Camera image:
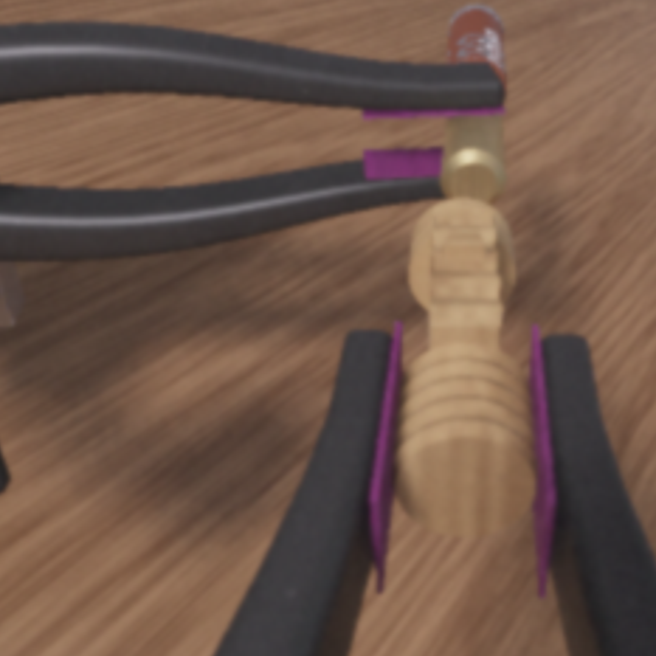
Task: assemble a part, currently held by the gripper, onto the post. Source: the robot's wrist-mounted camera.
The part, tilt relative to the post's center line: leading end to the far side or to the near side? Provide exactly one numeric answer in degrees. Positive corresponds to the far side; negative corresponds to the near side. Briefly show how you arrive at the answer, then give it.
If it were straight, the part would be seen about 29° from end-on
It's seen about 29° from end-on
Its rear end leans 29 - 29 = 0°
Answer: 0

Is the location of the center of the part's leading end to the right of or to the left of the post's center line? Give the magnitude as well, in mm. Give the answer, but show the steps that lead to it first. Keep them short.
Leading end at (461, 243), post at (473, 184)
Gap along the axis ≈ 28.5 mm
Pushed straight on, it lands at (464, 178)
Its miss has a component of 9.2 px left
Scale that way ≈ 4.58 px/mm
Offset = 9.2 / 4.58 = 2.0 mm
Answer: left, 2.0 mm

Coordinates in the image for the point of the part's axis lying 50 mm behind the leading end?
(464, 417)

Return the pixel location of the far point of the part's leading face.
(460, 285)

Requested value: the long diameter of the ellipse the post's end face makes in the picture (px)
48 px

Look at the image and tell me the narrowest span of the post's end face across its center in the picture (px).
43 px

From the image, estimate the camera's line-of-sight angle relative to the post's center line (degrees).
25°

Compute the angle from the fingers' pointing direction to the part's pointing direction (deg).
2°

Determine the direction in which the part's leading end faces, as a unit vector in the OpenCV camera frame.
[-0.01, -0.54, 0.84]

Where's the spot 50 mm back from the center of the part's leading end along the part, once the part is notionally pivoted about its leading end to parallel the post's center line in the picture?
(455, 418)
